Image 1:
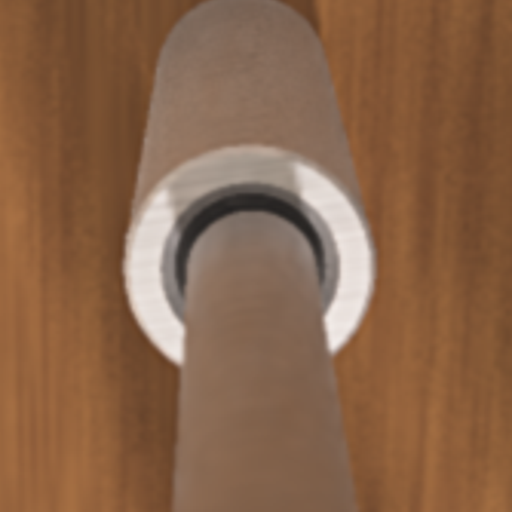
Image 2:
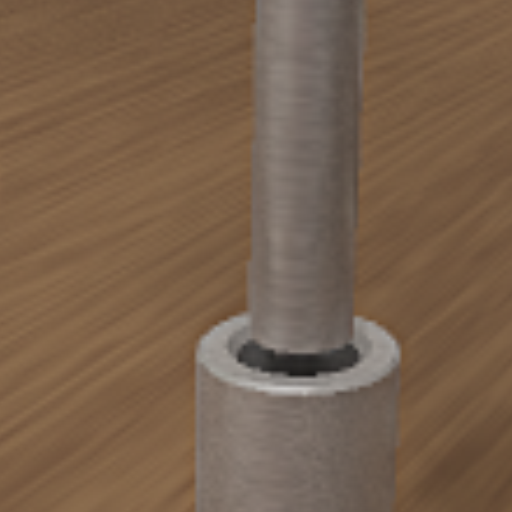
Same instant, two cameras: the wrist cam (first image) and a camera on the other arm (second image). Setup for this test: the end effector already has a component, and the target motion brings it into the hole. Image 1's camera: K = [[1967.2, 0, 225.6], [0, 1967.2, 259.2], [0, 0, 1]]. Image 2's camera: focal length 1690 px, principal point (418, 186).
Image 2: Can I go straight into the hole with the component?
Yes. It's lined up and straight, so push it straight in.
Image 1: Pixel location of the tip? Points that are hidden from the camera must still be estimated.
(251, 269)
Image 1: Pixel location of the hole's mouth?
(250, 269)
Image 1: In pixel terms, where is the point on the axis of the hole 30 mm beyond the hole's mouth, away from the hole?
(257, 453)
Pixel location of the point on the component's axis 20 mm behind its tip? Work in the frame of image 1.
(257, 377)
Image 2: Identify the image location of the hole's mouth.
(299, 345)
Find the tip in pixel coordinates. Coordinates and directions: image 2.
(300, 343)
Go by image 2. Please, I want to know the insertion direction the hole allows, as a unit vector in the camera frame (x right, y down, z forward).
[-0.04, 0.95, 0.32]
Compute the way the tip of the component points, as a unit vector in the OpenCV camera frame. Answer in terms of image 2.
[-0.05, 0.95, 0.31]
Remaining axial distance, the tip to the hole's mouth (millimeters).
0 mm
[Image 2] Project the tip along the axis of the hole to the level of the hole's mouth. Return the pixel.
(300, 345)
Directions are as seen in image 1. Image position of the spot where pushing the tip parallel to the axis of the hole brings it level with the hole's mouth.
(251, 268)
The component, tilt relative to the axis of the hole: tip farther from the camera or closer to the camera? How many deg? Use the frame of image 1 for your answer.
1° farther
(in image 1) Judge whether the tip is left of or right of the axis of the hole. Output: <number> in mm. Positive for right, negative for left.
0
